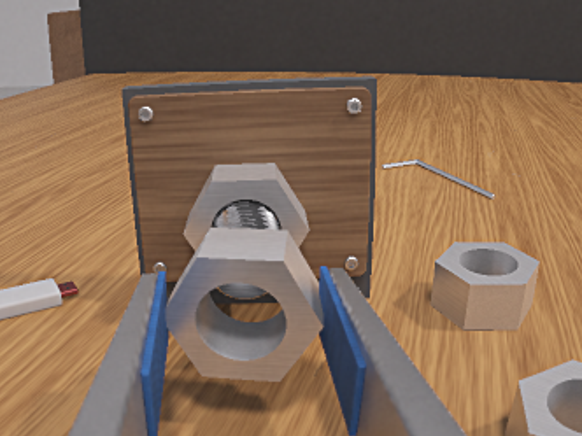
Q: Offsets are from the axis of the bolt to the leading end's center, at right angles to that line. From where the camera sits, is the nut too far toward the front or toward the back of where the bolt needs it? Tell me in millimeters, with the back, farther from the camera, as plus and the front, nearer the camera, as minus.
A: +3 mm

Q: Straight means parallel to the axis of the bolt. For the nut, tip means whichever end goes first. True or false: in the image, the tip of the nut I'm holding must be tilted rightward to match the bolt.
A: False

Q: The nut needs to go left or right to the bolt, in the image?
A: Left
